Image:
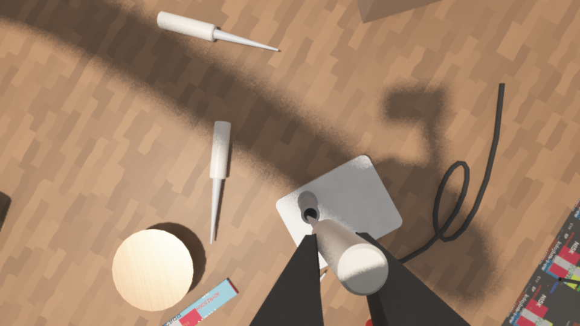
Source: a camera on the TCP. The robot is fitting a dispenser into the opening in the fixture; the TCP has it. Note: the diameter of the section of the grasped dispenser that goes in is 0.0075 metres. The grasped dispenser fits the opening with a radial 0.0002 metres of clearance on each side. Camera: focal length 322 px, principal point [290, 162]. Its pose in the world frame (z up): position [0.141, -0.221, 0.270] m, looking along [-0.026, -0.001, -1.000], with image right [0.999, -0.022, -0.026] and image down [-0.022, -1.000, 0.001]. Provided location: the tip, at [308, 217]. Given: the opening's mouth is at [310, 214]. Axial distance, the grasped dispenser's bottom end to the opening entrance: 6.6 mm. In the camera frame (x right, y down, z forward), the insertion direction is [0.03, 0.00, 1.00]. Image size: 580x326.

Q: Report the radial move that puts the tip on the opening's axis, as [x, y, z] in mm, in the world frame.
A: [1.6, 0.2, 0.0]
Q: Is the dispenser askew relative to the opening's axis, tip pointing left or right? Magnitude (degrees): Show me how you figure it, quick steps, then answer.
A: Tip at [308, 217]
50 mm back along its center line: [325, 233]
If it were straight, that would be at [311, 237]
The difference has a component of 13.4 px right
At about 2.45 px/mm, that's 13.4 / 2.45 = 5.5 mm
Its tail end leans asin(5.5 / 50) = 6° that way, so its tip points left
Final answer: Left, 6 deg
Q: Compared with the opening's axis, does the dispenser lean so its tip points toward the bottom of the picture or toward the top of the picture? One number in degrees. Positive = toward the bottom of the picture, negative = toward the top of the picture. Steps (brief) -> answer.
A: Tip at [308, 217]
50 mm back along its center line: [325, 233]
If it were straight, that would be at [311, 237]
The difference has a component of 4.3 px toward the top of the picture
At about 2.44 px/mm, that's 4.3 / 2.44 = 1.8 mm
Its tail end leans asin(1.8 / 50) = 2° that way, so its tip points toward the bottom of the picture
Final answer: 2
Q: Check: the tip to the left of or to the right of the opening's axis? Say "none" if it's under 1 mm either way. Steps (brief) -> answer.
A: Tip at [308, 217], opening at [310, 214]
Gap along the axis ≈ 6.6 mm
Pushed straight in, it lands at [307, 215]
Its miss has a component of 2.7 px left
Scale that way ≈ 1.71 px/mm
Offset = 2.7 / 1.71 = 1.6 mm
Final answer: Left
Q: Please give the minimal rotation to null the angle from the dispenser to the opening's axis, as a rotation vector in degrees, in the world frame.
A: [2, -6, 0]
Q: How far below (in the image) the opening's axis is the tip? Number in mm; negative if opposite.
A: 0.3
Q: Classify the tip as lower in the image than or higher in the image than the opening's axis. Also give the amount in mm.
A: Lower, 0.3 mm
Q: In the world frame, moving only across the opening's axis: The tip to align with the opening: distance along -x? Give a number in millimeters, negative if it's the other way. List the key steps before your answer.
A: Move right ≈ 1.6 mm, along [1.00, -0.02, 0.00]
Move toward the bottom of the picture ≈ -0.3 mm, along [-0.02, -1.00, 0.00]
x: 1.6 × 1.0 + -0.3 × -0.02 = 1.6 mm
Final answer: -1.6
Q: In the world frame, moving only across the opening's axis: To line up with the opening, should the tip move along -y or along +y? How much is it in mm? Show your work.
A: Move right ≈ 1.6 mm, along [1.00, -0.02, 0.00]
Move toward the bottom of the picture ≈ -0.3 mm, along [-0.02, -1.00, 0.00]
y: 1.6 × -0.02 + -0.3 × -1.0 = 0.3 mm
Final answer: +y, 0.3 mm
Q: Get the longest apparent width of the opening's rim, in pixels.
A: 14 px
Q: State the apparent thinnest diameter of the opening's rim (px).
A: 13 px
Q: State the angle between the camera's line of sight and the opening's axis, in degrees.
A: 9 deg
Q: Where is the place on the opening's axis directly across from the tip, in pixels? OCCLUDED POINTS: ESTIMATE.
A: [310, 216]
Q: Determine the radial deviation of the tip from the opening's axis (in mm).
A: 1.6 mm
